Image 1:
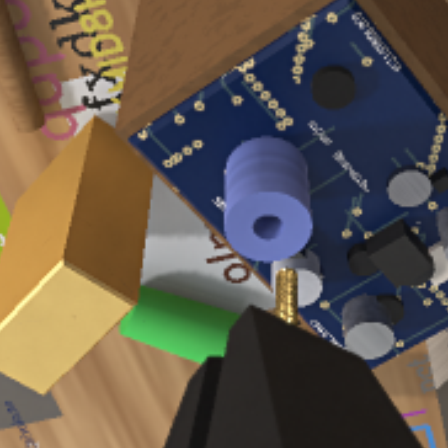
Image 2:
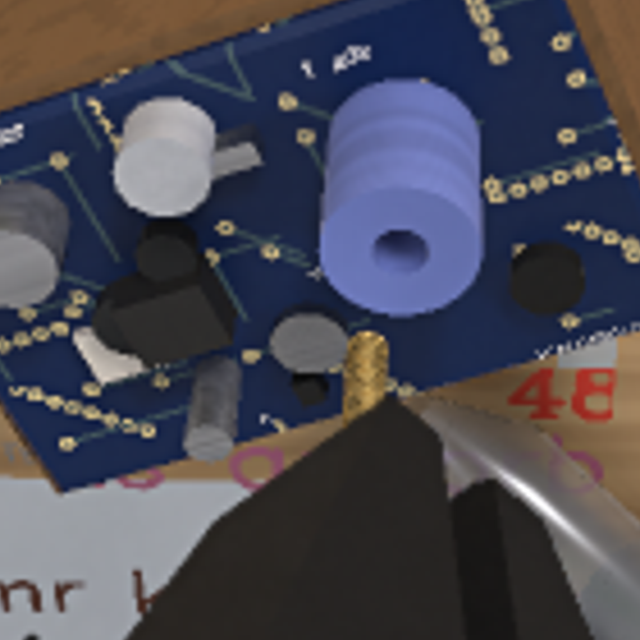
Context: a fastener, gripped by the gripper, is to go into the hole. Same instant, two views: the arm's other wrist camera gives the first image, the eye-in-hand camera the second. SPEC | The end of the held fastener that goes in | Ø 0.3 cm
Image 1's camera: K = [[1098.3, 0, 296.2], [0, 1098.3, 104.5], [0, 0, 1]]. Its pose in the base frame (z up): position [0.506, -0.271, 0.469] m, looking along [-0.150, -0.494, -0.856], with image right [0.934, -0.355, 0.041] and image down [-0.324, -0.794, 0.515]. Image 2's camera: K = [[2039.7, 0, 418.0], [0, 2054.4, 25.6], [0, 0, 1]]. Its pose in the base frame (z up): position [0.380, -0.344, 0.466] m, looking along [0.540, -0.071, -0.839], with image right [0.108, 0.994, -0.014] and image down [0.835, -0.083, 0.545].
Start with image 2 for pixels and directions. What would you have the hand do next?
Swing the fastener's rear end 2.3° away from the camera, pivoting on its tip. Move the fastener 2.1 mm right and 1.9 mm toward the camera. Then slide it straight in.
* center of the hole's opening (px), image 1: [268, 227]
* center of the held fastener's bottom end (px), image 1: [287, 275]
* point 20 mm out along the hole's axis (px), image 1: [271, 328]
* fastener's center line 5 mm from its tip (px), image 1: [286, 301]
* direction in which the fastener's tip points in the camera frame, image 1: [0.00, -0.51, 0.86]
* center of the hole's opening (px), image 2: [400, 252]
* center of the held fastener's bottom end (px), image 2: [367, 347]
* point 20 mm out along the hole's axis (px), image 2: [393, 448]
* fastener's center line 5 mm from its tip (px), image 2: [365, 394]
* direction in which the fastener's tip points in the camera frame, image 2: [0.00, -0.51, 0.86]
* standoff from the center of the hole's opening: 8.3 mm
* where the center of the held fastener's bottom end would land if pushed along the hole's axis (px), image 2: [371, 271]
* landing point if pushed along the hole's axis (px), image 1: [285, 236]
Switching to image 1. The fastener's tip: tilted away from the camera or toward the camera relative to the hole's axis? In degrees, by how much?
away, 0.3°
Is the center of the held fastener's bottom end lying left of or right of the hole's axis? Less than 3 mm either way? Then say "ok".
ok
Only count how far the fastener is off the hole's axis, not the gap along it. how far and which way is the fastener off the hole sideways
2.2 mm right
